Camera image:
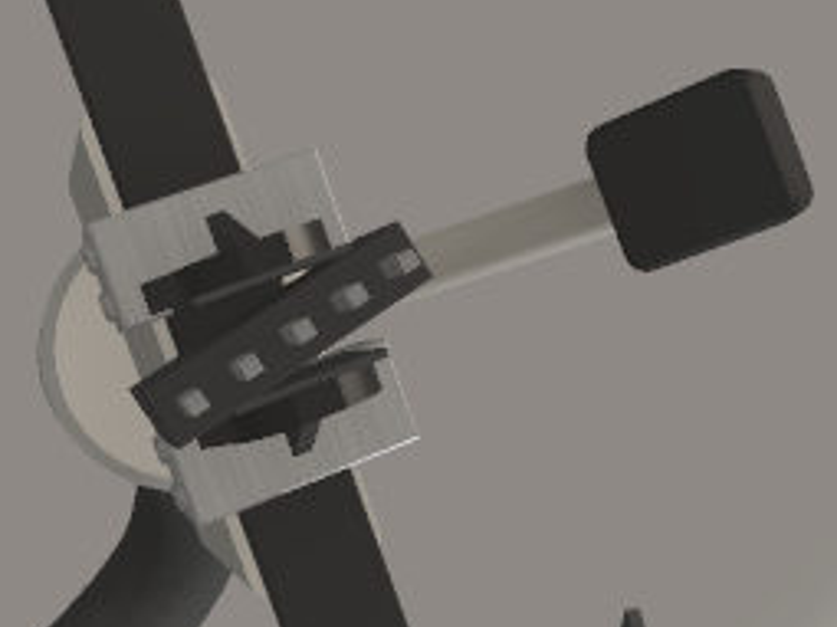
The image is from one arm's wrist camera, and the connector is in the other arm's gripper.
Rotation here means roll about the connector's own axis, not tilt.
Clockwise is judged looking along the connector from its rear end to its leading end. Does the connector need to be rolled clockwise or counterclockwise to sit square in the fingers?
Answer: counterclockwise

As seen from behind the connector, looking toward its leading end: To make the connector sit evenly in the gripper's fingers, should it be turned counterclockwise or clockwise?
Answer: counterclockwise
